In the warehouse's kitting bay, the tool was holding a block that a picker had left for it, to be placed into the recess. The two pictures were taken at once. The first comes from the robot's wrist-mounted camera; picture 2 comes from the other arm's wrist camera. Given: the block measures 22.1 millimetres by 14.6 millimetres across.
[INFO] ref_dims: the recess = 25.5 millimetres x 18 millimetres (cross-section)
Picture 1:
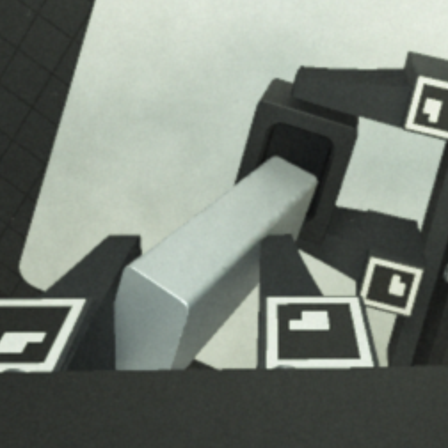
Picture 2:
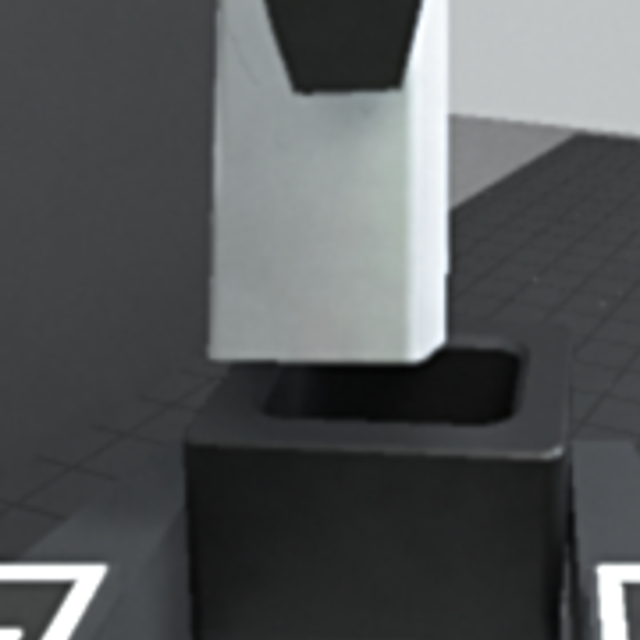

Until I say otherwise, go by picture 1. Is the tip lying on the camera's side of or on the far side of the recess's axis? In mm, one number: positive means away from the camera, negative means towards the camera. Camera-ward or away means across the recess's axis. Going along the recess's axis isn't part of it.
7

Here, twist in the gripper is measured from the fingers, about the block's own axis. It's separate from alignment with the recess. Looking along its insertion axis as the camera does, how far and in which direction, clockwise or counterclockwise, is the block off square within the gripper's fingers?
It's 18° clockwise off square in the fingers.

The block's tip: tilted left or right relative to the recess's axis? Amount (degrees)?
Right, 16°

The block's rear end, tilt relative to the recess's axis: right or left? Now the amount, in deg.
Left, 16°

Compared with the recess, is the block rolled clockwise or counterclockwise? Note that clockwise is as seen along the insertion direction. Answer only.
Clockwise

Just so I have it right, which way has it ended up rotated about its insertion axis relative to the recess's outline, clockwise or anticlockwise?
Clockwise

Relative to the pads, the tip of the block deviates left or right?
Right
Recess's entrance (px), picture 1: (290, 173)
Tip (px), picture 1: (283, 199)
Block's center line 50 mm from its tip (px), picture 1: (178, 299)
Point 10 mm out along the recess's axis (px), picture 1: (285, 189)
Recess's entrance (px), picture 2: (397, 374)
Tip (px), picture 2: (331, 349)
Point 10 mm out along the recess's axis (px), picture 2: (396, 285)
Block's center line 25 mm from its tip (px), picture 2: (335, 112)
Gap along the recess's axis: 3 mm
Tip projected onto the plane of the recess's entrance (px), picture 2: (332, 372)
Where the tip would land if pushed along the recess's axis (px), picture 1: (284, 195)

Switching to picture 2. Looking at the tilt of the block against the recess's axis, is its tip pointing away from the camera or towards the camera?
Towards

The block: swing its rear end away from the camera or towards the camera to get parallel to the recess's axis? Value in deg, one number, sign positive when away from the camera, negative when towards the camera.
-17
